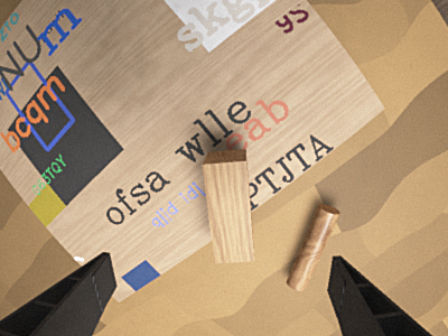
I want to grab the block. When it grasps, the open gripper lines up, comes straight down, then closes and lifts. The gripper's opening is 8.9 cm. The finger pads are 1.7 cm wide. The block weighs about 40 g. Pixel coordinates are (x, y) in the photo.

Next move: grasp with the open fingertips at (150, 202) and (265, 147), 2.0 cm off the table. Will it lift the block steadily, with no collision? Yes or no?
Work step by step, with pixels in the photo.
Way in: clear.
The fingers overlap it by 1.4 cm from their tips.
Width at the pads: 2.9 cm
Once gripped, the pads press on it about 5° from head-on.
Weight: about 40 g
Center of mass: (230, 206), 3.0 cm horizontally from the middle of where it's gripped
The pads can hold that.
Answer: Yes
